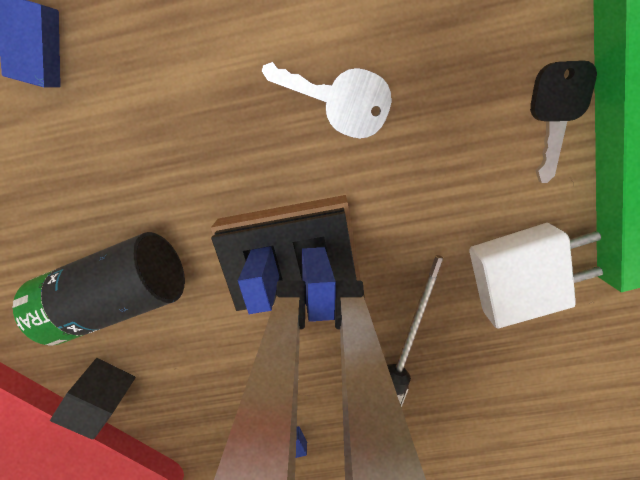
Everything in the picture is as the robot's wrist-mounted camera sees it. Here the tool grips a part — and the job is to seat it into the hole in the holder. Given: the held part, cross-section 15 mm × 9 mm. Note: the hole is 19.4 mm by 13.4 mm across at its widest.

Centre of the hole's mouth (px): (312, 259)
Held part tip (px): (313, 264)
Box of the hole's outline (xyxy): [292, 236, 332, 281]
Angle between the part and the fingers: 23.5°
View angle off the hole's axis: 26.5°
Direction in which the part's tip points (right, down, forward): [-0.12, -0.40, 0.91]
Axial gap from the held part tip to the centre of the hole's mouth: 7.7 mm
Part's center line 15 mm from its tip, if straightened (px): (312, 283)
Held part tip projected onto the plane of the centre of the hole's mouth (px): (313, 256)
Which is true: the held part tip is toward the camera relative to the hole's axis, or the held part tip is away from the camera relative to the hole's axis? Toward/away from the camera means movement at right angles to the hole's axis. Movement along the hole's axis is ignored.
Toward
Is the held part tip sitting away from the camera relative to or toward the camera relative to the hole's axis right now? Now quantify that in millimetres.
1.8 mm toward
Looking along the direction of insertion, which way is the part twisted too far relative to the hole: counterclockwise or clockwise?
clockwise
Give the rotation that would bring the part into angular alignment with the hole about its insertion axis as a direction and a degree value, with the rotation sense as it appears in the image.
anticlockwise 10.9 deg
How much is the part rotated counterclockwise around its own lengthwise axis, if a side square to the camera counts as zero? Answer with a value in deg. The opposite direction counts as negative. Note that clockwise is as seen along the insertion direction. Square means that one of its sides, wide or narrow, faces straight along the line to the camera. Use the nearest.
-10.7
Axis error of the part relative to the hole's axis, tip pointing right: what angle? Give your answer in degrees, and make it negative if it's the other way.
-6.9
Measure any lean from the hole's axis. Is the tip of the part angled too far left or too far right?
Too far left
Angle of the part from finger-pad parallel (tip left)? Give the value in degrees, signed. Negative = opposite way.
6.9
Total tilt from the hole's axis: 6.9°
